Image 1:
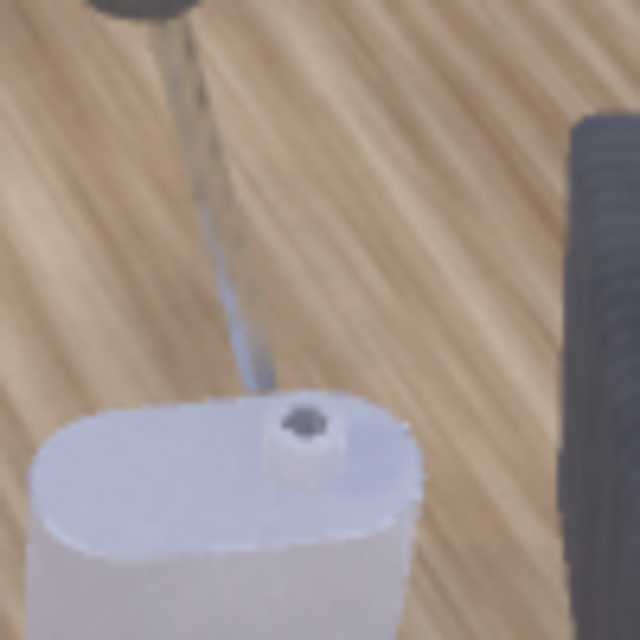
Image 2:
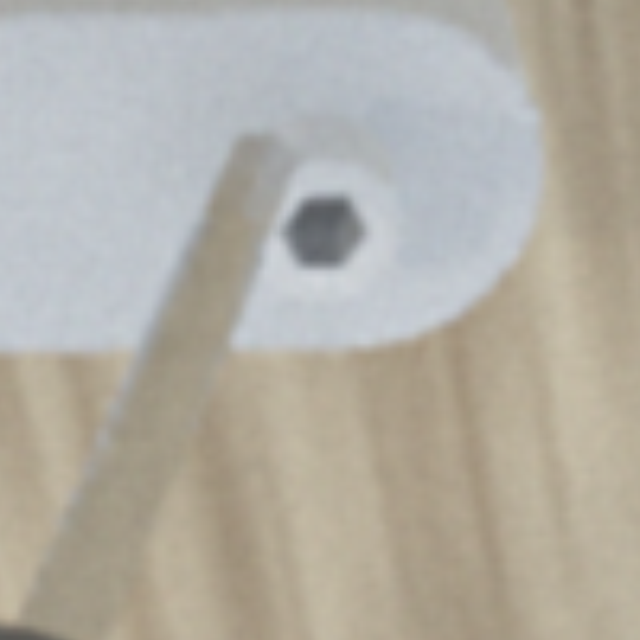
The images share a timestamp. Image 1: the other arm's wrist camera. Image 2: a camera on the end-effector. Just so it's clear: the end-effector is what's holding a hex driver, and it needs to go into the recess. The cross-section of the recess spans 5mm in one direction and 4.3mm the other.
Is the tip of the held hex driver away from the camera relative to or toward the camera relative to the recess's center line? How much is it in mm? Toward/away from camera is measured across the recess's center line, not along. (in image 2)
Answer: toward, 5.5 mm

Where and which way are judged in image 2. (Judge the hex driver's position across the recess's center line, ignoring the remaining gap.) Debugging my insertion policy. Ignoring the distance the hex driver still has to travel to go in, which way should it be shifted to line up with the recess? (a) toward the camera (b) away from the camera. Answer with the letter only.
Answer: b

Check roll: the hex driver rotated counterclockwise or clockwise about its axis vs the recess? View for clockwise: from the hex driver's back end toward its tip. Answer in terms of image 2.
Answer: counterclockwise

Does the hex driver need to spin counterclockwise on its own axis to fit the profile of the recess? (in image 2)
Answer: no

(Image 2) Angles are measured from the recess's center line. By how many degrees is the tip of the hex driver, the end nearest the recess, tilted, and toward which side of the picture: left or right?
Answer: 14.2° to the right
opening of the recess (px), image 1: (306, 421)
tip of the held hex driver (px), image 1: (262, 381)
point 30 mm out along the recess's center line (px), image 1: (333, 207)
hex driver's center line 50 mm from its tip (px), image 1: (168, 25)
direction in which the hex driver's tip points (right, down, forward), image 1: [0.17, 0.71, 0.68]
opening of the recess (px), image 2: (323, 232)
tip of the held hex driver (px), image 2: (262, 162)
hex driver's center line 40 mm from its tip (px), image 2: (96, 551)
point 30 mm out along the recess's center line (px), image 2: (372, 524)
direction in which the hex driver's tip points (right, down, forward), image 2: [0.27, -0.62, 0.73]
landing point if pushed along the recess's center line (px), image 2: (260, 151)
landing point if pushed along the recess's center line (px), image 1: (261, 390)

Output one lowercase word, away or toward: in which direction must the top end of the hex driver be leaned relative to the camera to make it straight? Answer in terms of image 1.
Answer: away

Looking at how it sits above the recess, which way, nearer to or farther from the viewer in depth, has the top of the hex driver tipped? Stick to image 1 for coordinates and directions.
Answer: Toward the viewer
